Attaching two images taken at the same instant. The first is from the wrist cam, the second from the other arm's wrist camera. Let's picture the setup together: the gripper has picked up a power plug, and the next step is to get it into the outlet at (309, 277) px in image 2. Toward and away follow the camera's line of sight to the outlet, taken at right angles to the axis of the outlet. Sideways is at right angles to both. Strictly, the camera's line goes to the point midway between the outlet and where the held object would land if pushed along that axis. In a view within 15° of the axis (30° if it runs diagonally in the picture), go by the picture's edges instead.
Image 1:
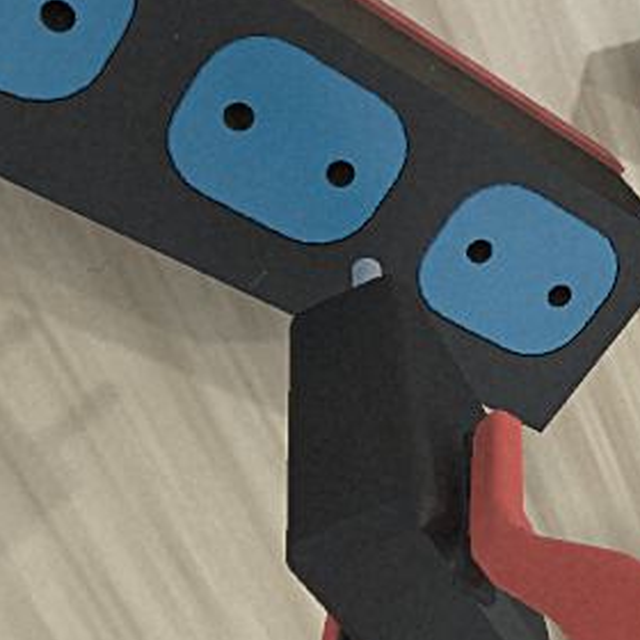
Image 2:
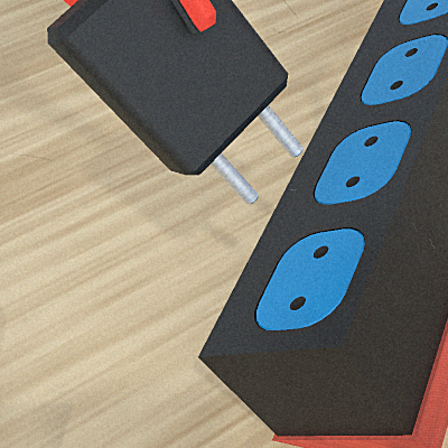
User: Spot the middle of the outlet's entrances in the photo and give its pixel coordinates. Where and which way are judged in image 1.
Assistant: (520, 274)
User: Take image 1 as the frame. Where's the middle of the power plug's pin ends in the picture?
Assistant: (393, 311)
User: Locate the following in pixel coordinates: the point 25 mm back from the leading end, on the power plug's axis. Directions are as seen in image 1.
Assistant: (405, 411)
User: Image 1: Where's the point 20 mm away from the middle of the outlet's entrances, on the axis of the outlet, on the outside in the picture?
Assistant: (550, 328)
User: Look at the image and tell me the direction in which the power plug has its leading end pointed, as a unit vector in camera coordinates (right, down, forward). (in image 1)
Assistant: [-0.18, -0.54, 0.82]
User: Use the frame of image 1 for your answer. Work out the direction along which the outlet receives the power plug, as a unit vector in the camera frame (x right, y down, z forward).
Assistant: [-0.25, -0.46, 0.85]
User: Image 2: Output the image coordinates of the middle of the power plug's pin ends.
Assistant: (275, 176)
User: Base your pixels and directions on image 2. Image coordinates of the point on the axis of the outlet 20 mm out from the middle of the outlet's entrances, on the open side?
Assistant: (270, 225)
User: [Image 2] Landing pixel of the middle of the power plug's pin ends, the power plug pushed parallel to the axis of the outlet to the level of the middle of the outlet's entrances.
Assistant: (307, 220)
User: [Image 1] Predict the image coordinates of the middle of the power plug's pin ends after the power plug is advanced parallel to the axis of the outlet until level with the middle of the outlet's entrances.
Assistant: (378, 262)
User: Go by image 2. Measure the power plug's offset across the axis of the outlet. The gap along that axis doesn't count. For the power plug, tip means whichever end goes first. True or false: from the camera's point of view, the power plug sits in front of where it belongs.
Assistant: False
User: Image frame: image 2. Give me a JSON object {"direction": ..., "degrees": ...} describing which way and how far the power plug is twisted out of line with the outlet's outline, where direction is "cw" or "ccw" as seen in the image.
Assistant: {"direction": "cw", "degrees": 29.4}
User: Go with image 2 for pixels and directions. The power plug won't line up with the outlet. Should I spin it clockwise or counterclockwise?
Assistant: Spin it 29.4° counterclockwise.
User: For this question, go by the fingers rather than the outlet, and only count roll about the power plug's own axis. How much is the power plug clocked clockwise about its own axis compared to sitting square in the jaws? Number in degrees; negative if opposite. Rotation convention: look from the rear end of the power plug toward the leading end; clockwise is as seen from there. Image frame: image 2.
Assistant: 29.4
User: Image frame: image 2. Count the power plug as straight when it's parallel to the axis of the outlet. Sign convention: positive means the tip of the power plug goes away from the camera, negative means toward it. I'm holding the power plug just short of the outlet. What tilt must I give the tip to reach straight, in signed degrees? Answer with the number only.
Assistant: 5.2
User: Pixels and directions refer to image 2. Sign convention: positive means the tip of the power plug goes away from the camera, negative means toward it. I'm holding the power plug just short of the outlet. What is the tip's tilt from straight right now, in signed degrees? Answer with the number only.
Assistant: -5.2
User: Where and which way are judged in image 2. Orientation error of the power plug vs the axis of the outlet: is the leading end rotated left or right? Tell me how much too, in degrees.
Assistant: right, 4.7 deg
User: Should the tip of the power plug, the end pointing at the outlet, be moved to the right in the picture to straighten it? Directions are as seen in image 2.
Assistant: No
